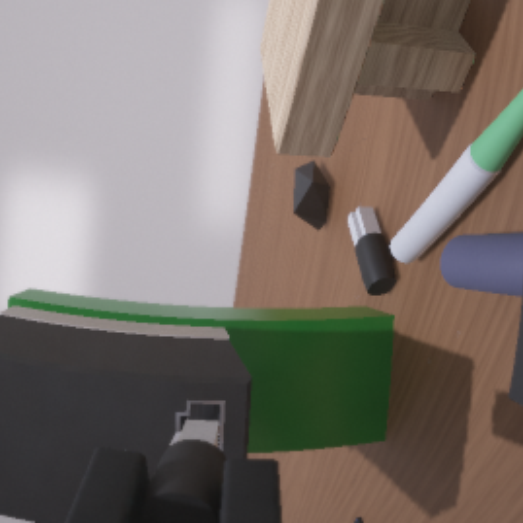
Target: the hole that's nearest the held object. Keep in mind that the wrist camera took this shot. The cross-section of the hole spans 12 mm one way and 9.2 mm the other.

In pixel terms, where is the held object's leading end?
(202, 444)
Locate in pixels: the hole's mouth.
(204, 426)
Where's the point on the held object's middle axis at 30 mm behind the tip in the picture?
(184, 508)
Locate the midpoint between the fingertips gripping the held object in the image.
(187, 488)
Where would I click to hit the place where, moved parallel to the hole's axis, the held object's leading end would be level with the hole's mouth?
(198, 423)
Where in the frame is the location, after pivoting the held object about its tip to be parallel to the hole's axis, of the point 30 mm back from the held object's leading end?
(218, 517)
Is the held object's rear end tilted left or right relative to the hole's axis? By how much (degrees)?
Left, 9°
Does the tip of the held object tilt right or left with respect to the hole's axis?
Right
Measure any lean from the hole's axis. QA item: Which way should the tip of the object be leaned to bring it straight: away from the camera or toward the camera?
The tip should be leaned 5° toward the camera.
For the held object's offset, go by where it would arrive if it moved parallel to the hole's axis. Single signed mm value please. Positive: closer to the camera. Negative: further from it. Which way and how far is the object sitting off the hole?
1.1
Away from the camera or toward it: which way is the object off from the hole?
toward
